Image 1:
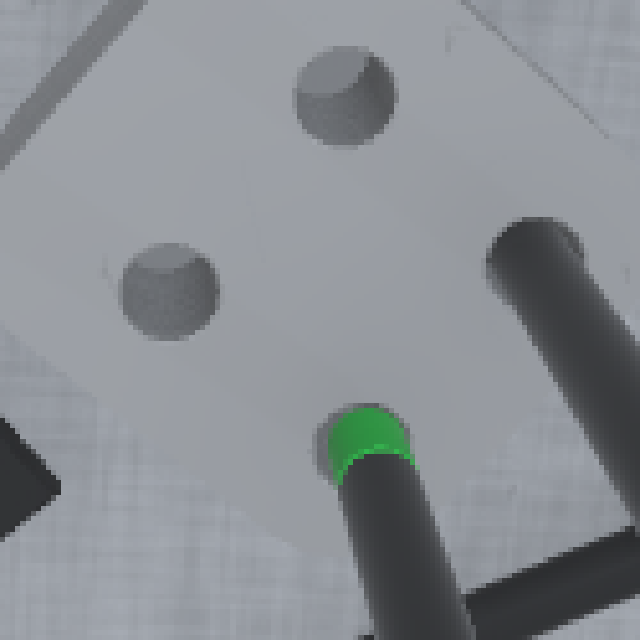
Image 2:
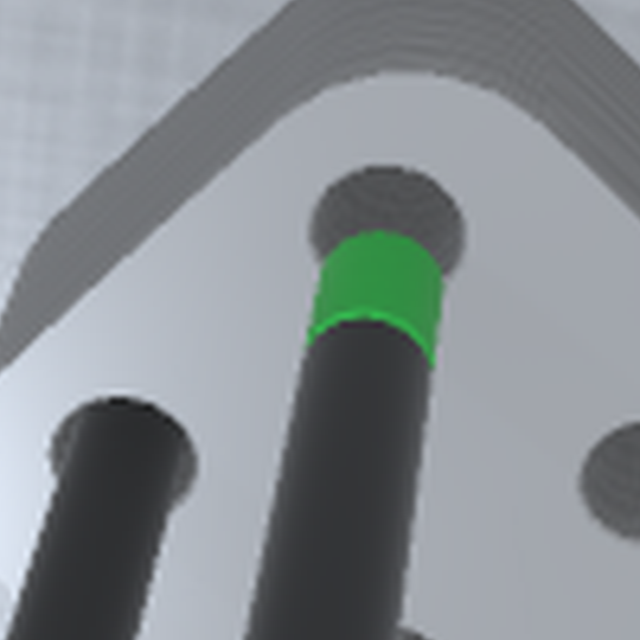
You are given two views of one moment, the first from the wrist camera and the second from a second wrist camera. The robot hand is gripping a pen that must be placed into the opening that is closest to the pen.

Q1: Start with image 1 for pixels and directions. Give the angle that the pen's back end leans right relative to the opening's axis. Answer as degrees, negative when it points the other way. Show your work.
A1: Leading end at (365, 442)
30 mm back along its center line: (404, 569)
If it were straight, that would be at (404, 569)
The difference has a component of 0.0 px right
At about 12.06 px/mm, that's 0.0 / 12.06 = 0.0 mm
Its back end leans asin(0.0 / 30) = 0° that way
Answer: 0
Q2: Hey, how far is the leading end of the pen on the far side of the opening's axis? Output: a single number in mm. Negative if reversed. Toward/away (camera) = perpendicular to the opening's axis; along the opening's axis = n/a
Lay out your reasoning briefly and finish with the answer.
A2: Image 1: leading end at (365, 442), opening at (362, 450)
Image 2: leading end at (382, 279), opening at (388, 234)
Let g be the gap along the axis, d the offset away from image 1's camera, and s the offset to the right in image 1
s ≈ 0.5 mm
In image 1 it looks -0.6 mm out along the axis: 0.37 g + 0.93 d = -0.6
In image 2 it looks 2.8 mm out along the axis: 0.44 g - 0.83 d + 0.33 s = 2.8
Solving: g = 2.7 mm, d = -1.7 mm
Answer: -1.7
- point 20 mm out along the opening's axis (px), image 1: (385, 530)
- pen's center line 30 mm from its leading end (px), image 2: (339, 535)
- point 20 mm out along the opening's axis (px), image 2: (361, 389)
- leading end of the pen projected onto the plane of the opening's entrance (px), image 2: (385, 260)
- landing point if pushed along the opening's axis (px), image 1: (362, 432)
